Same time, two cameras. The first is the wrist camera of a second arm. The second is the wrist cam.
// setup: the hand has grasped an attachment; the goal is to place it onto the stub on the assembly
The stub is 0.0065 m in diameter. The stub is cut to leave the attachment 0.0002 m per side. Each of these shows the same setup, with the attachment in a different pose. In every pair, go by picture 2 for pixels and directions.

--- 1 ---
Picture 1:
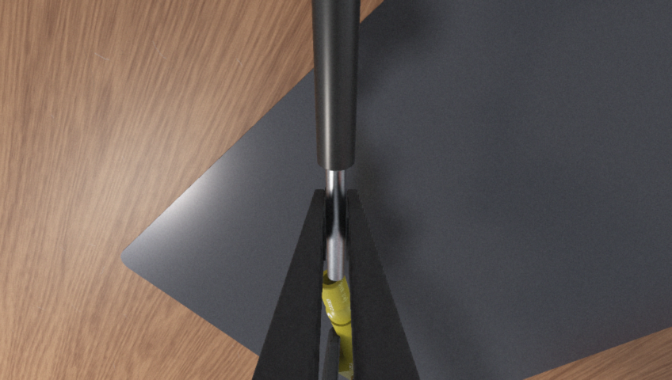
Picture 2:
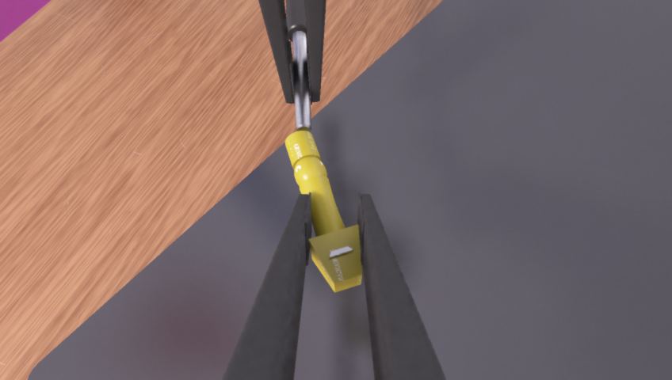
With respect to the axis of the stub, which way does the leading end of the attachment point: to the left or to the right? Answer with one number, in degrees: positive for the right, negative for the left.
-13
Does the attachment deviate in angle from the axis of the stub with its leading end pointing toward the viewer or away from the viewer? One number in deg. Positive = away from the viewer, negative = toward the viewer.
6
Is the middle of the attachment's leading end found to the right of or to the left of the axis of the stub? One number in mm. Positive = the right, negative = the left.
-2.1
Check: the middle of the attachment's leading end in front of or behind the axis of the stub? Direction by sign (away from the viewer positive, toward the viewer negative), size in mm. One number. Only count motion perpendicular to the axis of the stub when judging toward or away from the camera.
1.6
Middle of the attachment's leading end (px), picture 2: (298, 139)
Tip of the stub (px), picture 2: (303, 130)
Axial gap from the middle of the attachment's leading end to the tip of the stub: 3.4 mm

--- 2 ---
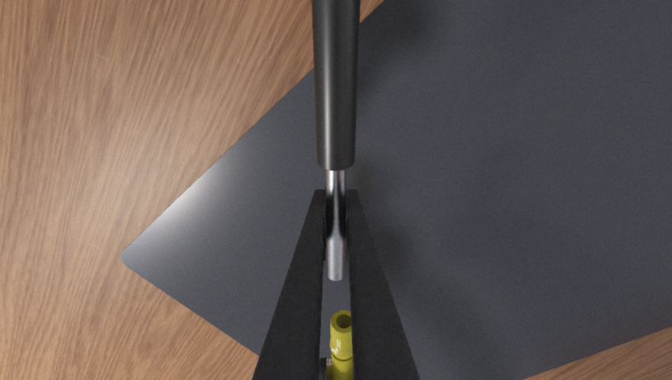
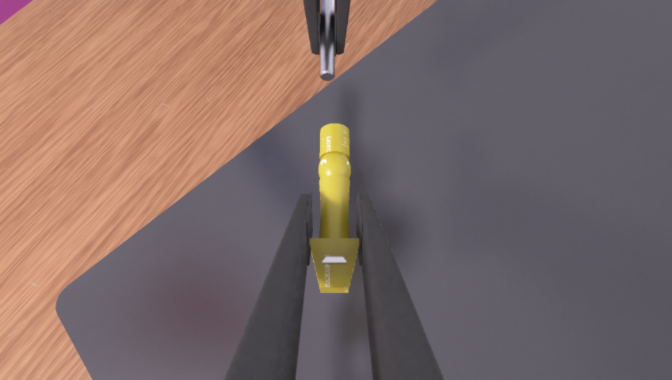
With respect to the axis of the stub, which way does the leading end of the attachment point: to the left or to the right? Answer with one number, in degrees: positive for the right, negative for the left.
0
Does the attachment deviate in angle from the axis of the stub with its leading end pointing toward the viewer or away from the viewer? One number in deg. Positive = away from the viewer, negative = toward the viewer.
0
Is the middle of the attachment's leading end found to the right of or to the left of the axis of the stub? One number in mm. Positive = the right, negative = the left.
3.3
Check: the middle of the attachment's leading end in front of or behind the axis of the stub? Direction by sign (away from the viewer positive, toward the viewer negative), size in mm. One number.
-1.4
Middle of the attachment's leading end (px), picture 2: (334, 130)
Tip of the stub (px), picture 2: (327, 77)
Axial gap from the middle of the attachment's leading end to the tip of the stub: 27.4 mm

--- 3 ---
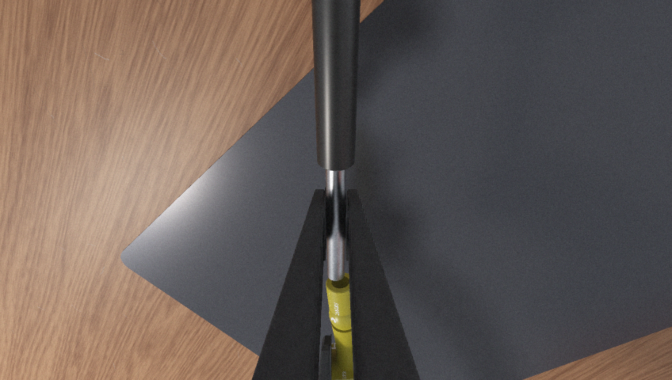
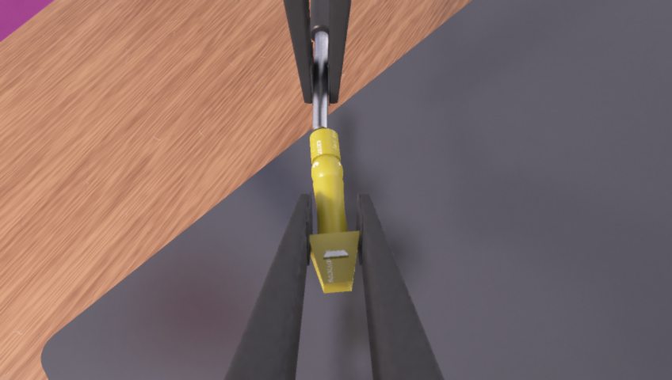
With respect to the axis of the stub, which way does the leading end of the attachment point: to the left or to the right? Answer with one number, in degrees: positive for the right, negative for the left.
-5
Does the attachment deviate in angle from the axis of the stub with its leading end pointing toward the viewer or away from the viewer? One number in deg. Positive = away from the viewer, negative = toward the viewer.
7
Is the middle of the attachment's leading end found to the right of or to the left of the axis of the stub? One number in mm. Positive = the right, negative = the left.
1.7
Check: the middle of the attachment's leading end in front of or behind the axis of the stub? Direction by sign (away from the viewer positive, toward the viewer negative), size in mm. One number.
-0.8
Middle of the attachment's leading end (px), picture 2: (323, 137)
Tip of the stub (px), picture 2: (319, 131)
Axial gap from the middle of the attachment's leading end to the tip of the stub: 2.9 mm
